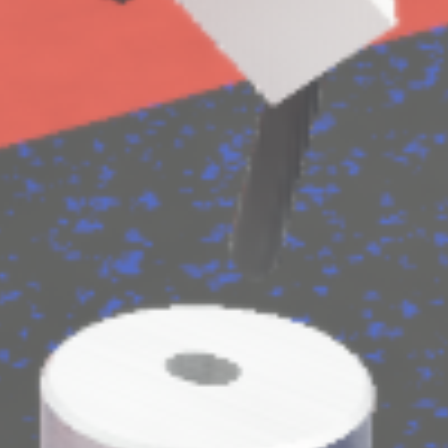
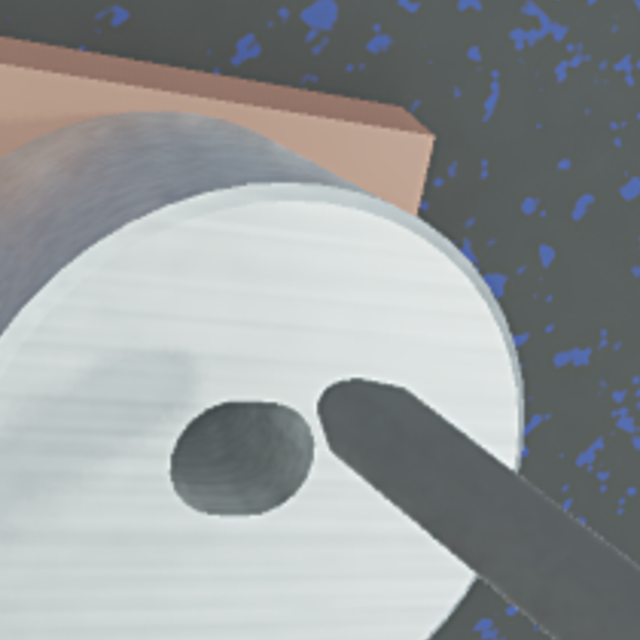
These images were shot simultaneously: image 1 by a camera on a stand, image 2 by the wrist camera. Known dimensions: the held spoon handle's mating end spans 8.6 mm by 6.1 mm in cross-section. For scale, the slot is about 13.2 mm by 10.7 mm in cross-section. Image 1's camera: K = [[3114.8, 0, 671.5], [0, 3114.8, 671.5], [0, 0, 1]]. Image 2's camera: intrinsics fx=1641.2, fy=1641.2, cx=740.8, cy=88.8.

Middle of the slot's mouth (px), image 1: (202, 368)
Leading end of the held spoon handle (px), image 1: (249, 271)
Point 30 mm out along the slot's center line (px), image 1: (207, 199)
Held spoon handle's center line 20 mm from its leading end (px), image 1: (271, 181)
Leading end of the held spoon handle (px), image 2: (342, 398)
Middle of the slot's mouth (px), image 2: (244, 458)
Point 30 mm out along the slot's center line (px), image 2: (370, 592)
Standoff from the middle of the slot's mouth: 14.4 mm
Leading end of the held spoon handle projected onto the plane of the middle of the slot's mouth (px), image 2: (284, 350)
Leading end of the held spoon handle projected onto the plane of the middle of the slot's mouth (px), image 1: (246, 349)
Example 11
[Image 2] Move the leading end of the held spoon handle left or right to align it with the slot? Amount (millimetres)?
4.2 mm left
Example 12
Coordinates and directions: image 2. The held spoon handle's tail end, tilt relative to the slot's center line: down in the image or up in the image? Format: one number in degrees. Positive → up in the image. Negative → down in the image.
-14
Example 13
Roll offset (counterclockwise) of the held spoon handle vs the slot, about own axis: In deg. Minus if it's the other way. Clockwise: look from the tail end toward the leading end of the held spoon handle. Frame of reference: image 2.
6
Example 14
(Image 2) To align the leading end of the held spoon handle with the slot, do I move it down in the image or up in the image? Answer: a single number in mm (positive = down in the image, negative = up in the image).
9.4
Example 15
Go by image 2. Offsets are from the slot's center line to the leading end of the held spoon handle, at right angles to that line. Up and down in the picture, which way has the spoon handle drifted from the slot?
Up
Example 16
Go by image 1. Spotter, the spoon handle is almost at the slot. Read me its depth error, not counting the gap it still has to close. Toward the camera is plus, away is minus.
-7.5 mm
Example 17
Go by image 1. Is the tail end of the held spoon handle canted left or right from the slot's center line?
Right
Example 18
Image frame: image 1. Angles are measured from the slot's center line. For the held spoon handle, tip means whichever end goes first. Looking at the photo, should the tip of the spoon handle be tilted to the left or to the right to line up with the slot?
To the right.
